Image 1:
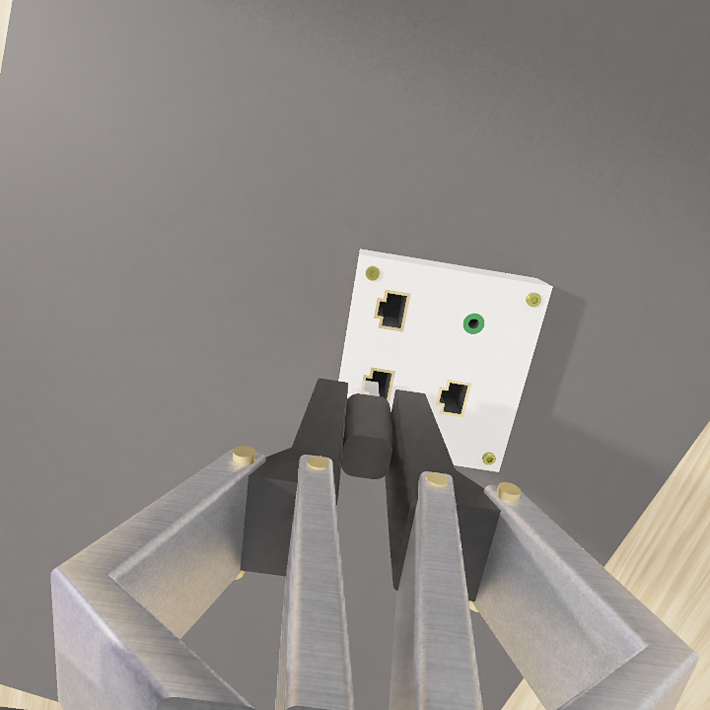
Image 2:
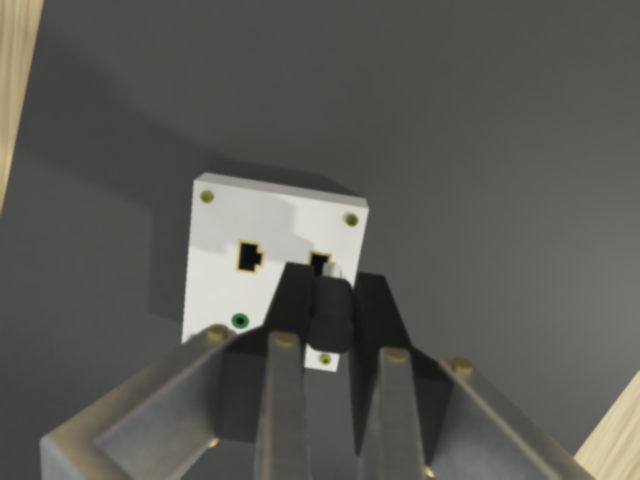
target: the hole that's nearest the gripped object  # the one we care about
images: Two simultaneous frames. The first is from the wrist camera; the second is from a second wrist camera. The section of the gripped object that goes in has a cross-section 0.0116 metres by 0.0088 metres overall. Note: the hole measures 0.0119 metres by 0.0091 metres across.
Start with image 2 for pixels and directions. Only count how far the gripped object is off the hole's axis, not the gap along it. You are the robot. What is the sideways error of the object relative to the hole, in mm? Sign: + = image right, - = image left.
+5 mm

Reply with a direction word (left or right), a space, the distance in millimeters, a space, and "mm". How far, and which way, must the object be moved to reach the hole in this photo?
left 5 mm

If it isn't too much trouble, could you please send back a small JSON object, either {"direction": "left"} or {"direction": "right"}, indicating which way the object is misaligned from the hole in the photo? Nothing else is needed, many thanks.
{"direction": "right"}
